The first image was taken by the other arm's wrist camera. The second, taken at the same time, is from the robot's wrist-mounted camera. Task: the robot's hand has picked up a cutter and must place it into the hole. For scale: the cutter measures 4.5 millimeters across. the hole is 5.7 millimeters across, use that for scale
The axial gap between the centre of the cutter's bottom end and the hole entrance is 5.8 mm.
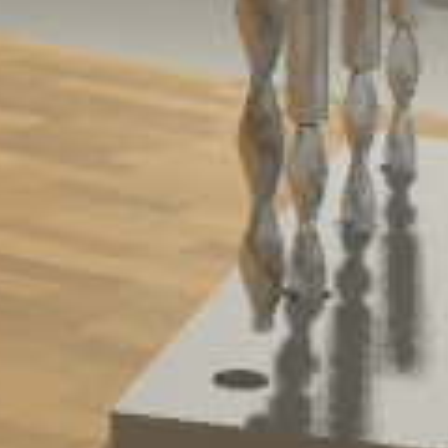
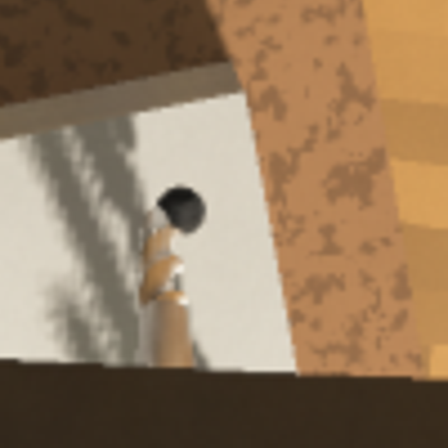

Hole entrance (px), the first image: (241, 380)
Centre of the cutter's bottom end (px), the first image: (262, 326)
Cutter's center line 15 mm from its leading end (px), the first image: (262, 169)
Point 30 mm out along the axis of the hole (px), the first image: (237, 61)
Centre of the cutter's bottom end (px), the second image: (160, 225)
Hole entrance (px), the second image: (180, 211)
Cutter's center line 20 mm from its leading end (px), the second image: (162, 277)
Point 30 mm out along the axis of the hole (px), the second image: (187, 288)
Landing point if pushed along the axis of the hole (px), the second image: (159, 212)
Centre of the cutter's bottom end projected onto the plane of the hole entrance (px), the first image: (263, 383)
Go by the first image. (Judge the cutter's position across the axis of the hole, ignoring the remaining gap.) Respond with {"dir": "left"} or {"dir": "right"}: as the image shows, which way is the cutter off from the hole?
{"dir": "right"}
